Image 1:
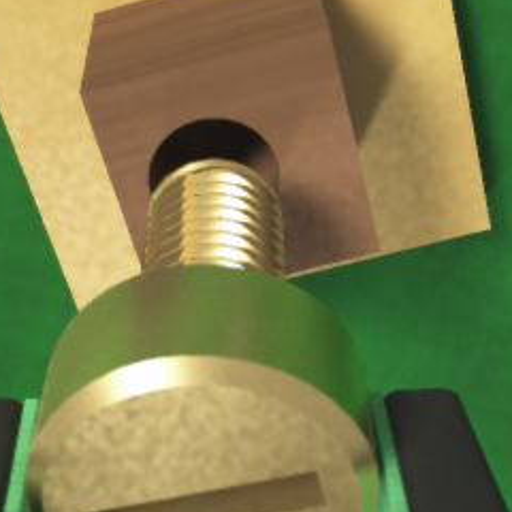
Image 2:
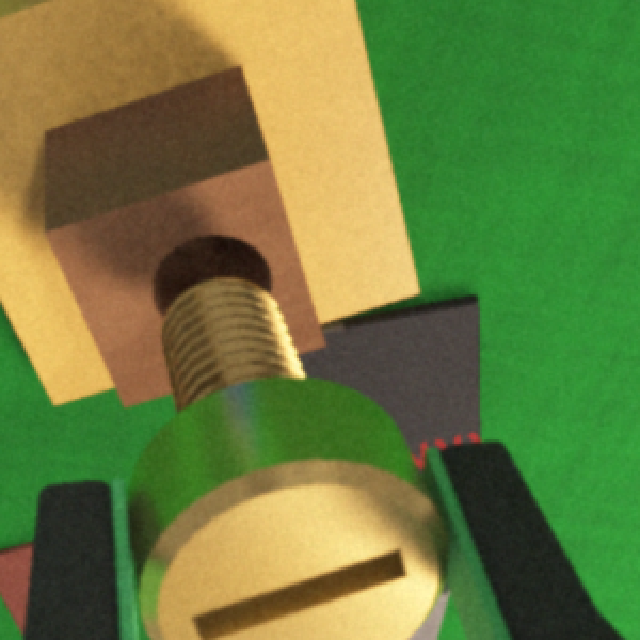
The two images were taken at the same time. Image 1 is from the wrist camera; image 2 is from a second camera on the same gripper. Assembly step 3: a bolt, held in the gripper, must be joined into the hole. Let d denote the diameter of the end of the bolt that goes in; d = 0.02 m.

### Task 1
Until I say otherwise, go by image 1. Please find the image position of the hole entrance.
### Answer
(214,179)

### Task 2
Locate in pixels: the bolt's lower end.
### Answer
(215,216)

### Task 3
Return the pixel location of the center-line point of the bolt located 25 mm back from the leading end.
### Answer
(211,315)

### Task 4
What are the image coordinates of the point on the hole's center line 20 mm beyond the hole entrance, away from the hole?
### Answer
(216,241)

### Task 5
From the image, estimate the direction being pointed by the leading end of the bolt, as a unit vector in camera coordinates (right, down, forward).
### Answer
[0.03, -0.59, 0.80]

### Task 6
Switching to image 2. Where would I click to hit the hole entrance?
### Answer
(212,287)

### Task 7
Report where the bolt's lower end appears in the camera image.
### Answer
(220,329)

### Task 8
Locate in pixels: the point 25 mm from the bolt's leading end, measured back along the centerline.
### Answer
(247,420)

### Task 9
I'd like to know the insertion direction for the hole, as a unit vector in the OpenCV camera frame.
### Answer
[-0.10, -0.64, 0.76]

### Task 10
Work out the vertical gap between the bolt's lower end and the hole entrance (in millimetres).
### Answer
12

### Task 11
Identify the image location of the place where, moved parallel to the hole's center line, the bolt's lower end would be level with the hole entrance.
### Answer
(212,287)

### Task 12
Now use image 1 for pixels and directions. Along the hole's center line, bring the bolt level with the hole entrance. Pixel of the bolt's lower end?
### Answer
(214,179)

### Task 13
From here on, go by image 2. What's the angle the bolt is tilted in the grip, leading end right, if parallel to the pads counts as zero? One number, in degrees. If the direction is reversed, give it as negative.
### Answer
-3

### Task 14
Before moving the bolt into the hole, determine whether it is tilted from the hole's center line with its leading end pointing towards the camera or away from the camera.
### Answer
away

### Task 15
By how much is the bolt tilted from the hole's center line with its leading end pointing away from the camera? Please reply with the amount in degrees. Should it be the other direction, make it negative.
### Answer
+3

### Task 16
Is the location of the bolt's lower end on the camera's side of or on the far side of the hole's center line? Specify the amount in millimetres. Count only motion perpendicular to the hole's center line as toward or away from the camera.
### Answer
0 mm

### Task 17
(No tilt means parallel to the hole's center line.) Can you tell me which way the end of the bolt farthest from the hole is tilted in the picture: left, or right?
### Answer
Right

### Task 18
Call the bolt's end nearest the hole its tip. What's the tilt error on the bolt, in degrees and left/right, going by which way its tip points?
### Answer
3° left

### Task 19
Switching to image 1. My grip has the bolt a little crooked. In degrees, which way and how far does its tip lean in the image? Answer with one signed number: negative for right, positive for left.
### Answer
-3°

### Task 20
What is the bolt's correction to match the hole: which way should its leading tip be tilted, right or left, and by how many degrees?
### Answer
Left, 3 degrees

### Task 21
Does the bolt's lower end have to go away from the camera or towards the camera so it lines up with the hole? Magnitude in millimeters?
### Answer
0 mm
